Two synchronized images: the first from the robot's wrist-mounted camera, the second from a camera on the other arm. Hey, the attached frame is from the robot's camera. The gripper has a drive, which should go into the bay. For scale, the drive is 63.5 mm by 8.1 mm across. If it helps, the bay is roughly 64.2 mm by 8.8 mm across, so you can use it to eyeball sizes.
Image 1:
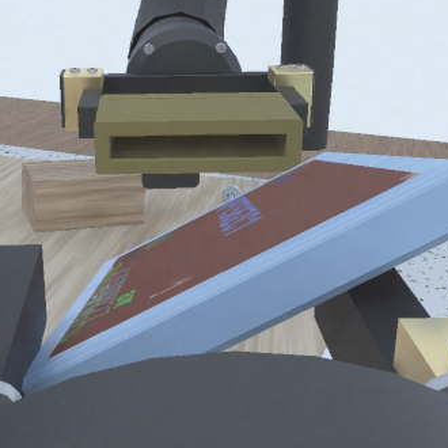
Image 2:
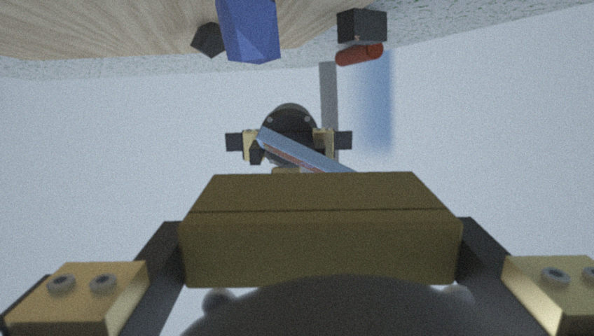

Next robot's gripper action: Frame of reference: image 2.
Tilt the drive's tail end 6.2° right and 18.5° towards the camera, pivoting on its leading end. Turn it 27.0° clockwise, as seen from its tail end. Move the drive 4.1 mm towards the camera. Then slide it straight in.

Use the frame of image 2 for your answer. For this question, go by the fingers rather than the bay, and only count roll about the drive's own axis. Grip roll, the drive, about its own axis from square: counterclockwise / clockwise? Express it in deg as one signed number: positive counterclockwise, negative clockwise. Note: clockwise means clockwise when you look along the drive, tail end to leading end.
+26.3
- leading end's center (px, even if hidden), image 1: (220, 221)
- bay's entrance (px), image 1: (198, 147)
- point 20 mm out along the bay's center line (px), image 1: (203, 166)
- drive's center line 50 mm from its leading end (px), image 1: (231, 253)
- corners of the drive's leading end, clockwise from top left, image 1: (112, 263), (321, 158), (332, 177), (121, 283)
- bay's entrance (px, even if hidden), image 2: (313, 197)
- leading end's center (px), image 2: (307, 154)
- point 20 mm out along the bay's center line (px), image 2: (311, 178)
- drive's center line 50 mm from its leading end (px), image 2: (300, 157)
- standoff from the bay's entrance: 70.5 mm
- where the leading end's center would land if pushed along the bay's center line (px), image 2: (313, 207)
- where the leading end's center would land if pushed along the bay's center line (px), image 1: (198, 136)
